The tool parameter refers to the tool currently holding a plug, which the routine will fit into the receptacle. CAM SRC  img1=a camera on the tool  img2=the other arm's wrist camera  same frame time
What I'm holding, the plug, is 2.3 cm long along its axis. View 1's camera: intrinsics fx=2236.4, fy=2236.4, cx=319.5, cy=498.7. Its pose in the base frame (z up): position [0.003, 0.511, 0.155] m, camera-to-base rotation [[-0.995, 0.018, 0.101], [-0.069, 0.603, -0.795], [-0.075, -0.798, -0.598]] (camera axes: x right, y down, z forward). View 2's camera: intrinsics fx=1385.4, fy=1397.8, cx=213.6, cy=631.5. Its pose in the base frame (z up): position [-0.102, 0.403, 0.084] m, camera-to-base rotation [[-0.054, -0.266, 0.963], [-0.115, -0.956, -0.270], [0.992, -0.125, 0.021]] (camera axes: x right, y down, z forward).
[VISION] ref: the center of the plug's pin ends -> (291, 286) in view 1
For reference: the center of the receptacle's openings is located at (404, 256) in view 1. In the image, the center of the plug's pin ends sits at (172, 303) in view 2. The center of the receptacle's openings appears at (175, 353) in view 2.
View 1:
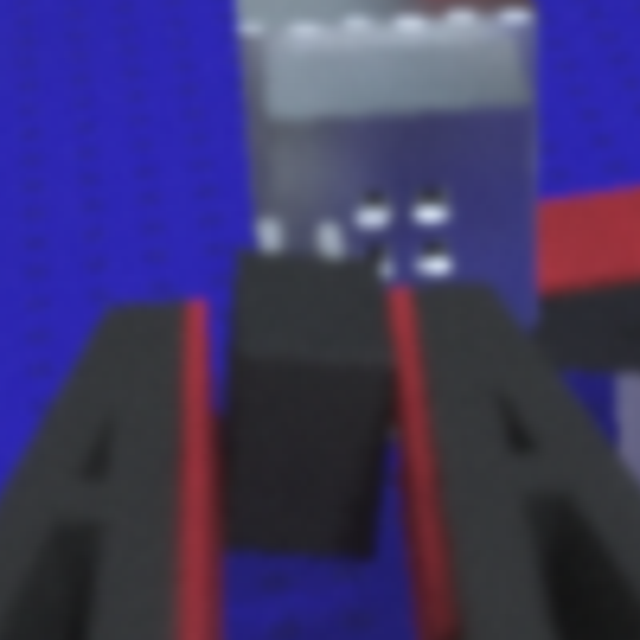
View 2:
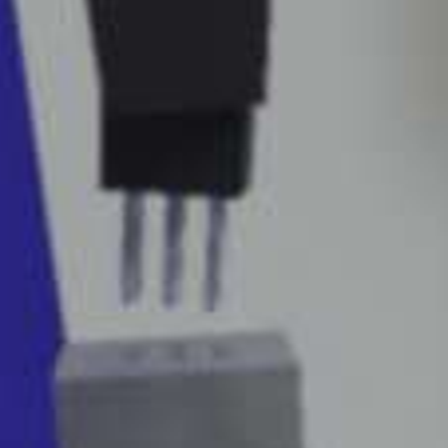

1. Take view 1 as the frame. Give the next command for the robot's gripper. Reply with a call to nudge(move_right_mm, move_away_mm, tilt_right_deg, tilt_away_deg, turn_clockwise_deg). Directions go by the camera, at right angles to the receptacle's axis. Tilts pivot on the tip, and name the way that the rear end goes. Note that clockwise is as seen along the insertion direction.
nudge(6.9, 0.3, -1, 6, -9)

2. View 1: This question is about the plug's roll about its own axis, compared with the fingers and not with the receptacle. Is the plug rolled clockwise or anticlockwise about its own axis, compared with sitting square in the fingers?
Clockwise
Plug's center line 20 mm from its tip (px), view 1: (307, 434)
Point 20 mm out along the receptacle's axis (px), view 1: (430, 433)
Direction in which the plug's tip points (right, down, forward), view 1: [-0.05, -0.46, 0.89]
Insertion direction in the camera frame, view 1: [-0.04, -0.55, 0.83]
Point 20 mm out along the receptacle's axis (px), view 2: (158, 84)
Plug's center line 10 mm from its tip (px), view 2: (177, 178)
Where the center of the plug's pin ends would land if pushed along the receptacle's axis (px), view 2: (174, 338)
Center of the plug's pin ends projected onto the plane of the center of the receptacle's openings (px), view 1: (290, 264)

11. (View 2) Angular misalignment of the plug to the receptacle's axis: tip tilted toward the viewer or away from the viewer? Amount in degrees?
Away, 1°
